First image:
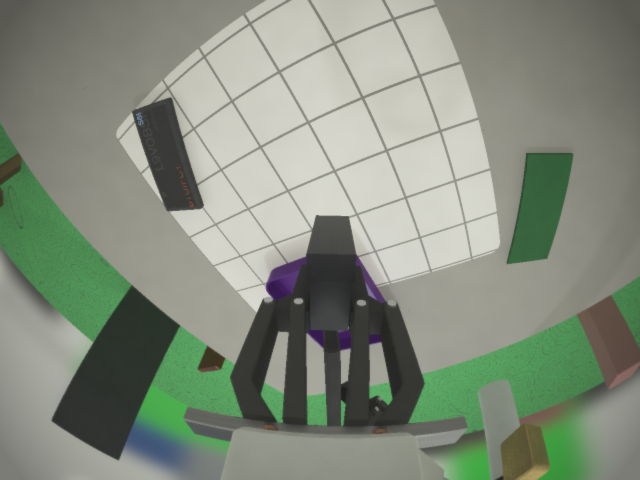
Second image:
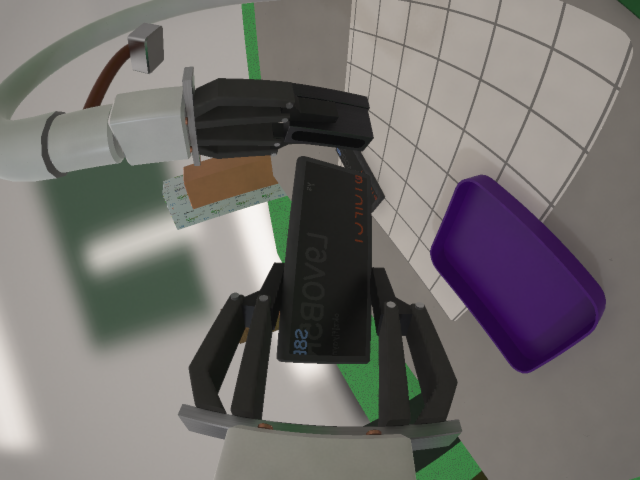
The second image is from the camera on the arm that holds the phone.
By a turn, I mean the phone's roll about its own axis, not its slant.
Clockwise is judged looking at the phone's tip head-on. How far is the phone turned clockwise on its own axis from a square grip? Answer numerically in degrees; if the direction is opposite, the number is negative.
-22
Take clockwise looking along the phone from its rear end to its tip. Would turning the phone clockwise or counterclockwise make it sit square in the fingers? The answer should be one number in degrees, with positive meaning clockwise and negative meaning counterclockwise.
-22
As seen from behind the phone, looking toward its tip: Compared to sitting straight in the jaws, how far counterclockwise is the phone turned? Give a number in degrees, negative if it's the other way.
-22
